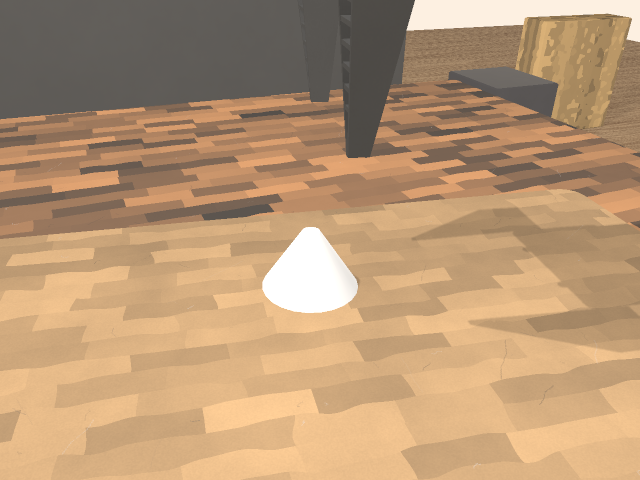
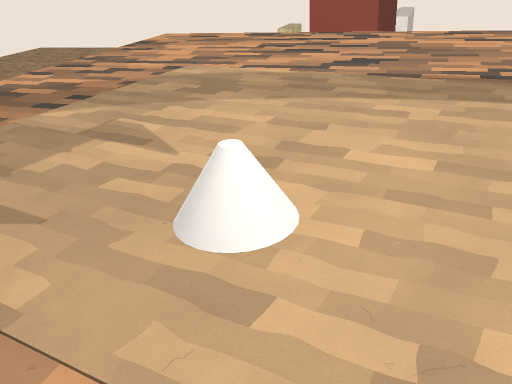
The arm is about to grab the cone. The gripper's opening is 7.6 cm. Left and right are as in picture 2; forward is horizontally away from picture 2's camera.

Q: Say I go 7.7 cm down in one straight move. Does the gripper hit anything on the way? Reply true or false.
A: false
